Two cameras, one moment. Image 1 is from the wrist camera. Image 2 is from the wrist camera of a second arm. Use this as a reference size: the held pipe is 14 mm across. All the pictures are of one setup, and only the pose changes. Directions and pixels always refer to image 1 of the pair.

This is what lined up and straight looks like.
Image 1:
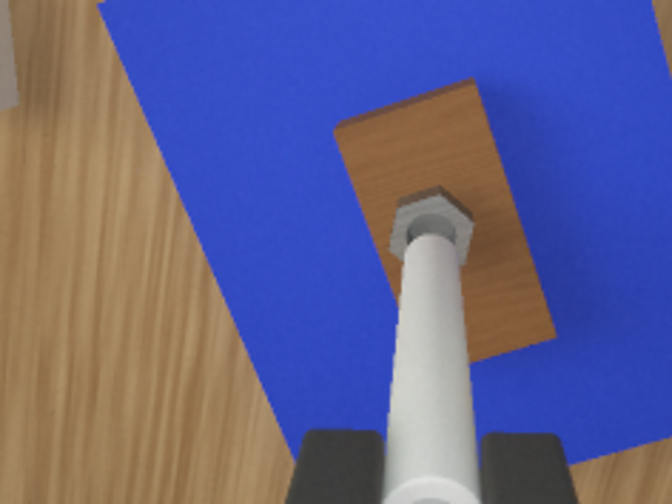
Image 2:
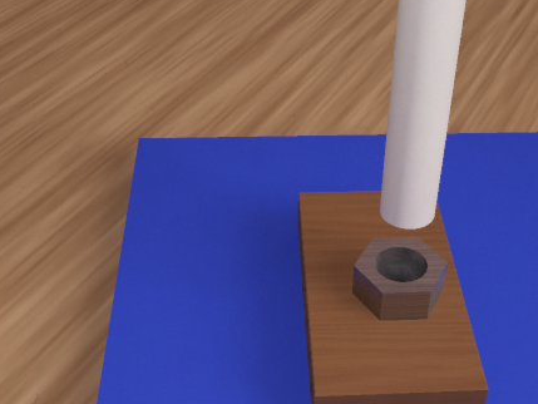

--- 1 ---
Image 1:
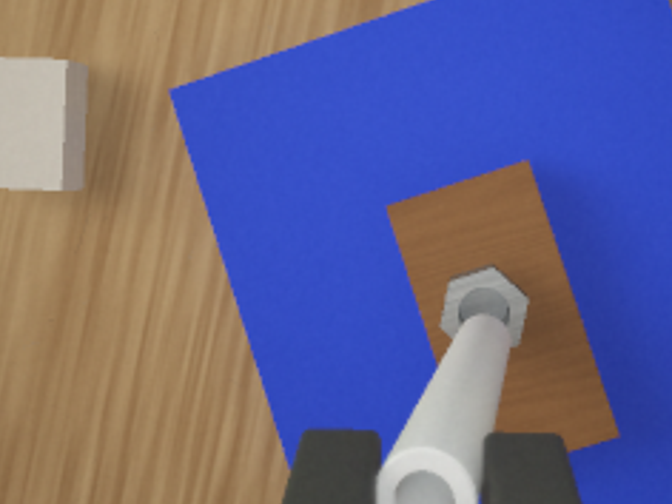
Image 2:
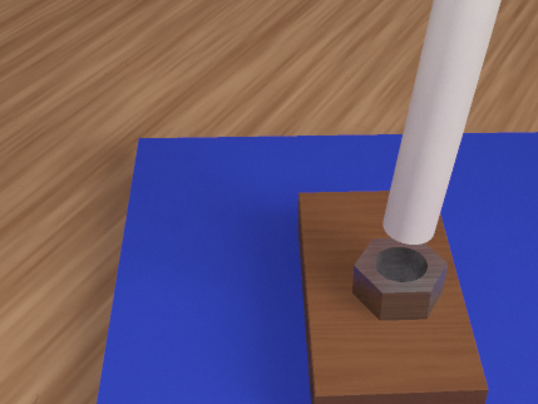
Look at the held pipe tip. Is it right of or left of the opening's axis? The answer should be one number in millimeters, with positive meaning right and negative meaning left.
-0.2
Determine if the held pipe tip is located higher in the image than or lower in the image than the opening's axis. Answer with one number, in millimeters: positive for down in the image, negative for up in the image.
5.6
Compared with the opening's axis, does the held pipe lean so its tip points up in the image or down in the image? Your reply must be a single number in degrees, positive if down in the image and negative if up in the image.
0
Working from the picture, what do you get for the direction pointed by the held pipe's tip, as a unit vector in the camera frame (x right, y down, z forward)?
[0.17, 0.01, 0.99]
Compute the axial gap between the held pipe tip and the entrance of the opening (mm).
8.5 mm

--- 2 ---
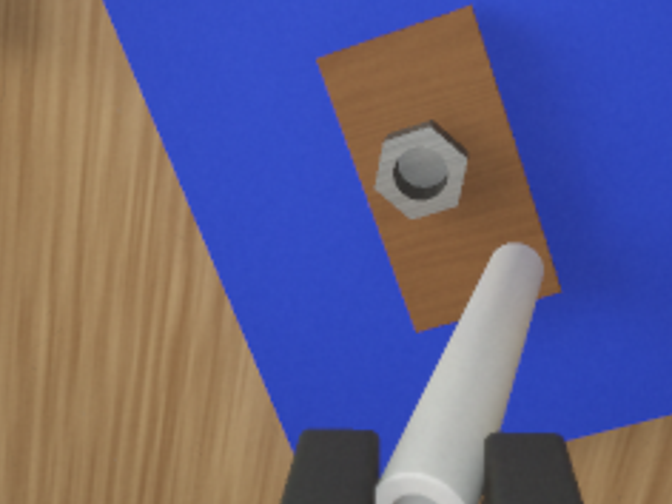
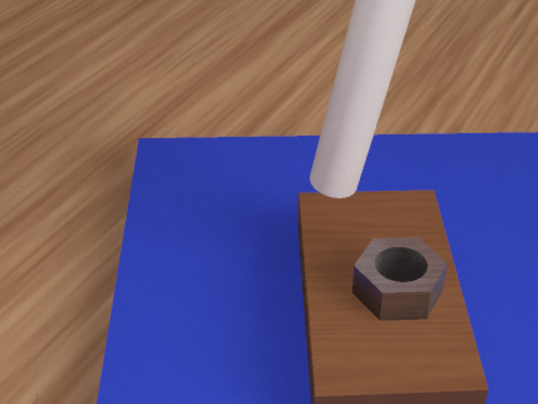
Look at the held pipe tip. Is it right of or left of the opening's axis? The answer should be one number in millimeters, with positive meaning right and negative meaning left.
24.7
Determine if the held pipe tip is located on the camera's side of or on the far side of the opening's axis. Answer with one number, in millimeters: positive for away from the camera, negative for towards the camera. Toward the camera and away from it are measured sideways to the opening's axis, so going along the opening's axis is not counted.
23.3
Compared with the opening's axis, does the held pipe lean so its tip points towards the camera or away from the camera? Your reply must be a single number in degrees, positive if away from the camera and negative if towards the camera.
1
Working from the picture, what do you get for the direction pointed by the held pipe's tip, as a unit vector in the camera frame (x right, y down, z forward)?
[0.26, -0.22, 0.94]
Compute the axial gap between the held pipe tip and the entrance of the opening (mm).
5.8 mm

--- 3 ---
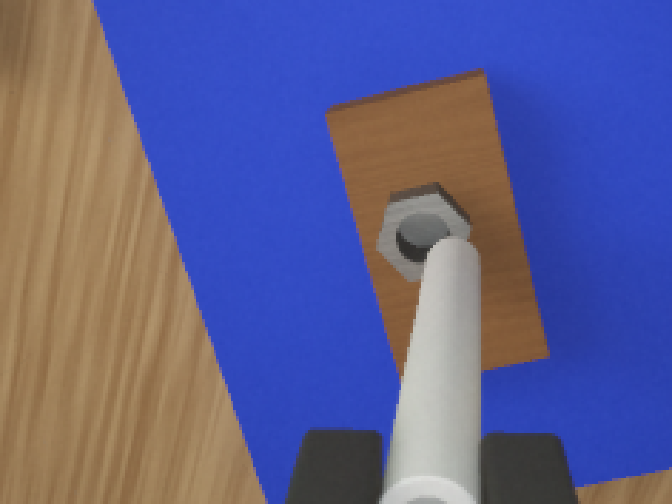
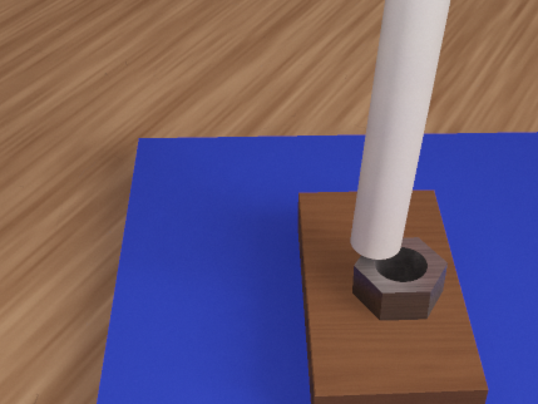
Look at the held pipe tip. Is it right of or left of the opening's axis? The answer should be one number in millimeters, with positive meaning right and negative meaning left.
7.6
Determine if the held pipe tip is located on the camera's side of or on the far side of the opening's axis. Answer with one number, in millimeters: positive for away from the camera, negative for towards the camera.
6.7
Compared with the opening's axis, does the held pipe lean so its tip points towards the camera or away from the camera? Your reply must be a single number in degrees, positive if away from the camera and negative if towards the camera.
1
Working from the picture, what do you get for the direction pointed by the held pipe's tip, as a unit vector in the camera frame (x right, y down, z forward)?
[0.08, -0.23, 0.97]
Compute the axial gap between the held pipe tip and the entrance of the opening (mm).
1.0 mm

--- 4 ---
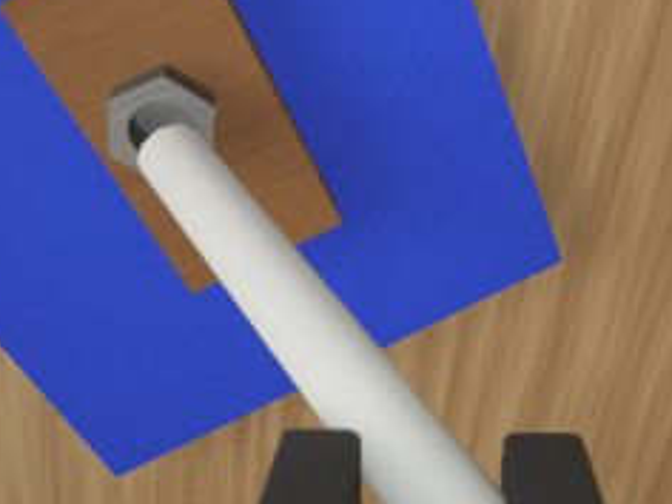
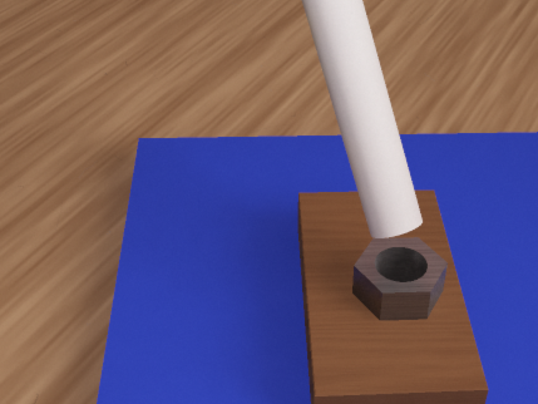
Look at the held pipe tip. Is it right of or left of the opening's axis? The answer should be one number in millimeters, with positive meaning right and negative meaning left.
2.5
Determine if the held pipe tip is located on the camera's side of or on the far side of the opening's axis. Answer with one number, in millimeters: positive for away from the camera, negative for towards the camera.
0.1
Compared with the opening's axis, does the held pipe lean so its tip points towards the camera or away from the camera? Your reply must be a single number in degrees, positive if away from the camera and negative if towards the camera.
-11
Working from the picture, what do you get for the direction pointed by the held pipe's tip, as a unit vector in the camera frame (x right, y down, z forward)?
[-0.62, -0.57, 0.55]
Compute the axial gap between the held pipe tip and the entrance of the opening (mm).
11.2 mm
